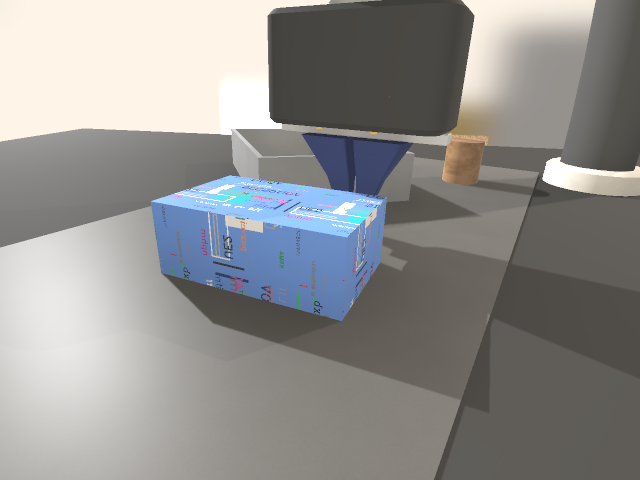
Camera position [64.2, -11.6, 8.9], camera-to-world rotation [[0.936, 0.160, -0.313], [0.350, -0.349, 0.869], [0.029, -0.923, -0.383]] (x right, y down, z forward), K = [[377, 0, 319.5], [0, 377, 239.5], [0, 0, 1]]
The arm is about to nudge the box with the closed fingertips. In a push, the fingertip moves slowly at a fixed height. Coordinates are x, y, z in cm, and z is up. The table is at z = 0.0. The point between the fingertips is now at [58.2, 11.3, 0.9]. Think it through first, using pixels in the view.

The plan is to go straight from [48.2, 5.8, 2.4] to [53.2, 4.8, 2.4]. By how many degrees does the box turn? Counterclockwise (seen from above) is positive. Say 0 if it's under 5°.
Center of mass: [275, 234]
Path: [169, 197] to [232, 213]
The line of the push goes through the center of mass.
That leaves almost no lever to turn it.
Answer: 0
